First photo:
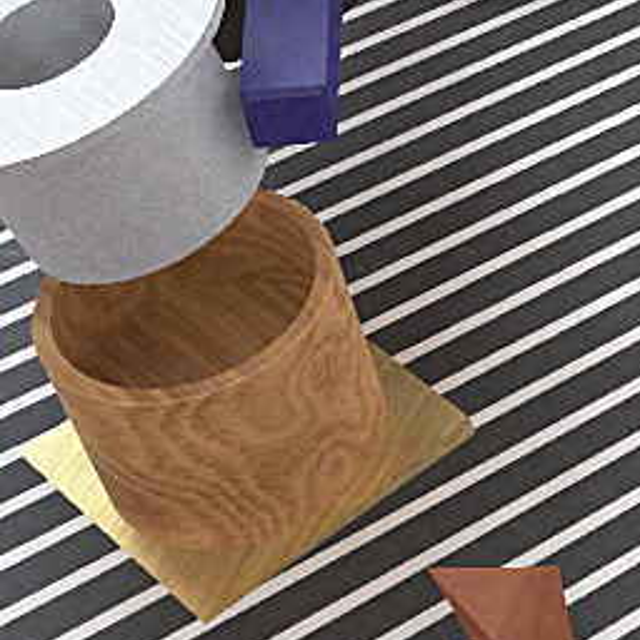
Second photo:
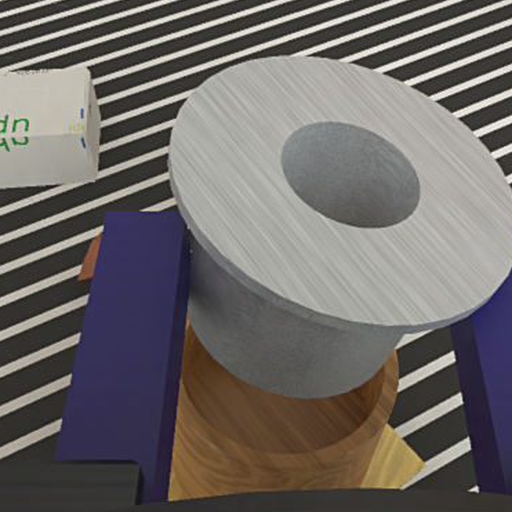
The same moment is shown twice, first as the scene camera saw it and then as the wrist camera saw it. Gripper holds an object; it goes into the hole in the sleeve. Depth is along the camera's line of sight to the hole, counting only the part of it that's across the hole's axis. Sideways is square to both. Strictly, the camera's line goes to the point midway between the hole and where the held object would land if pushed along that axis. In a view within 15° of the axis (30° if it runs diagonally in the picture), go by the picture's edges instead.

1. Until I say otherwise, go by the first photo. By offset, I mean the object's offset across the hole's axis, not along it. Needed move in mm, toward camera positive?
1 mm
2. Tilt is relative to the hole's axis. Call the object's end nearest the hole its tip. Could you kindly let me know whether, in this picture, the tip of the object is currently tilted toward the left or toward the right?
The tip is tilted toward the right.
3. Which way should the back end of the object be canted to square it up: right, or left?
It should be canted right.
